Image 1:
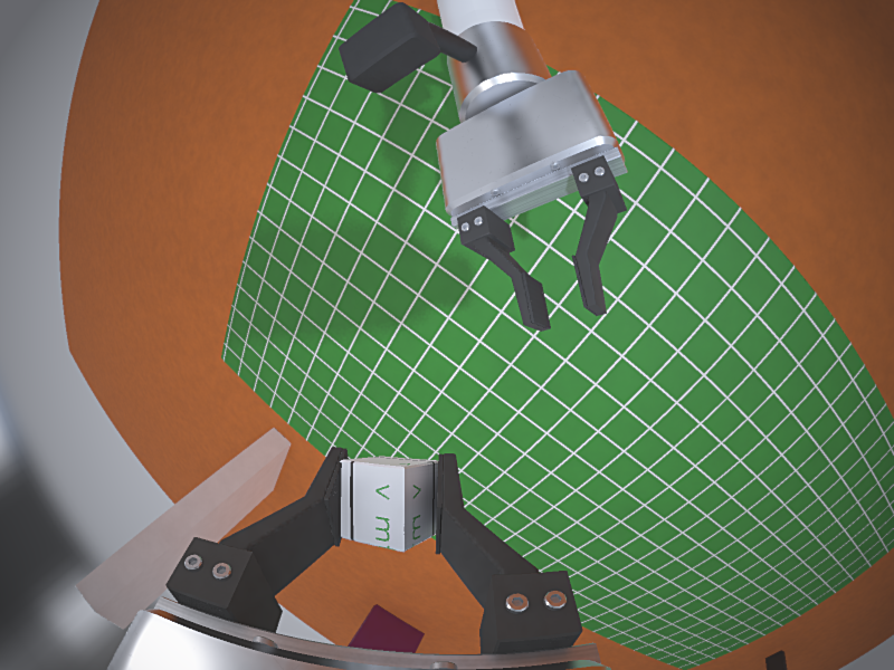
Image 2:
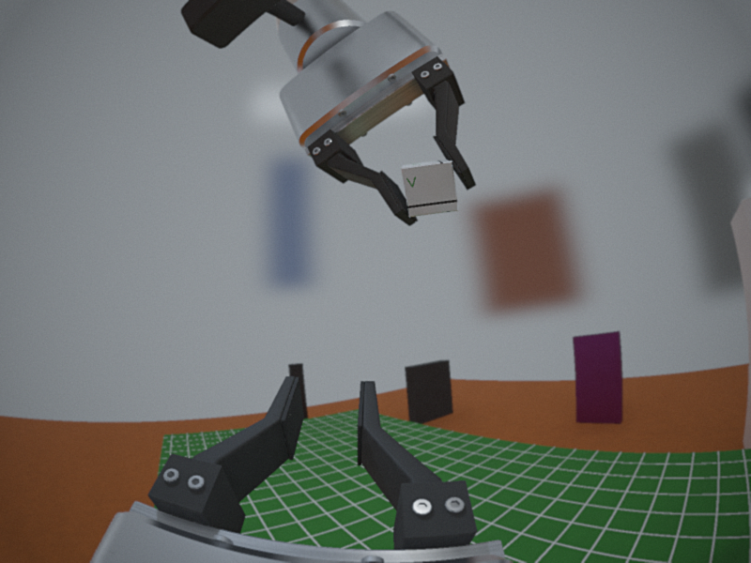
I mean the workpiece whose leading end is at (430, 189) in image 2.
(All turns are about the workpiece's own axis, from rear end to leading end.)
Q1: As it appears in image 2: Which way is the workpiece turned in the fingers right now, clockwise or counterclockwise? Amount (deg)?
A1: Clockwise, 25 degrees

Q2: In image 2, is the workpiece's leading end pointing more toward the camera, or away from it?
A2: Toward

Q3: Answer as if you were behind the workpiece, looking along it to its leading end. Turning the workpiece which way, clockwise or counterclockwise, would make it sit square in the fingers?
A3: Clockwise
